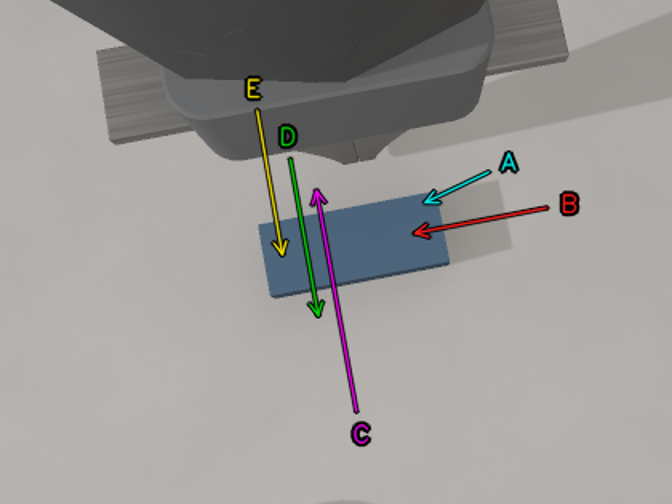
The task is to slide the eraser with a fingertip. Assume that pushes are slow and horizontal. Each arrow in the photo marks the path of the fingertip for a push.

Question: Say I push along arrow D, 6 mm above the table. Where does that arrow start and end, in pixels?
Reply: From [290, 158] to [318, 315]

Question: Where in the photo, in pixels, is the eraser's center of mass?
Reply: [354, 245]

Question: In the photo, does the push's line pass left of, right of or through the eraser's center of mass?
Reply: Left of it

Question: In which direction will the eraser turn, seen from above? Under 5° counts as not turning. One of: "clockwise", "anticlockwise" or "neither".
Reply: anticlockwise
